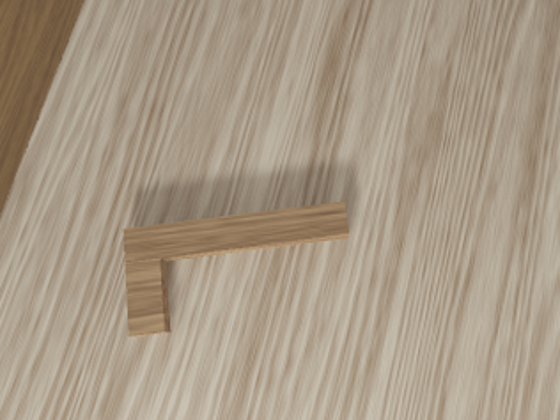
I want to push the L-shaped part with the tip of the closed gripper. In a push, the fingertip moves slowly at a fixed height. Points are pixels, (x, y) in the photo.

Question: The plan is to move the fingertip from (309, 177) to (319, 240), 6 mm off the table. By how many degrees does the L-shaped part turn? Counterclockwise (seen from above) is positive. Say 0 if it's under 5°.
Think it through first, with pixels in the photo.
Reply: In the photo, it goes mostly down.
The center of mass is at (216, 248).
The push's line passes right of the center of mass.
Pushing down, right of the center of mass, turns it clockwise.
Answer: -19
